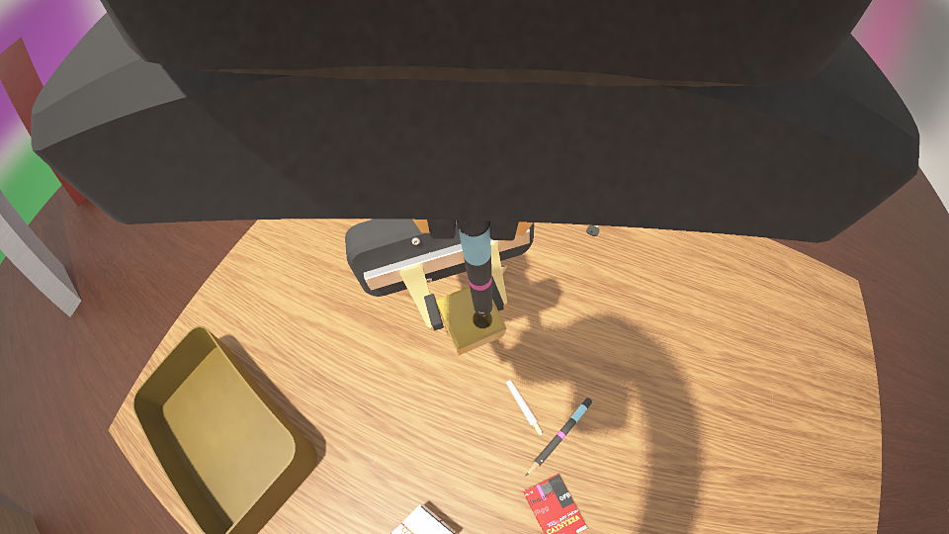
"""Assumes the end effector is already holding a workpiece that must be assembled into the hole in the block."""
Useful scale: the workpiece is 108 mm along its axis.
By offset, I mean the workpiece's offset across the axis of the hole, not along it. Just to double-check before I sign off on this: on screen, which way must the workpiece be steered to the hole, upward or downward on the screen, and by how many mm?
Upward, 2.4 mm

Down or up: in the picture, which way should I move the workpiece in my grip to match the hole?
up

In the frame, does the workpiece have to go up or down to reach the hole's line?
It has to go up in the frame.

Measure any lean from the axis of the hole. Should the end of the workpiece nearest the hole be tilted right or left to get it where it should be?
left
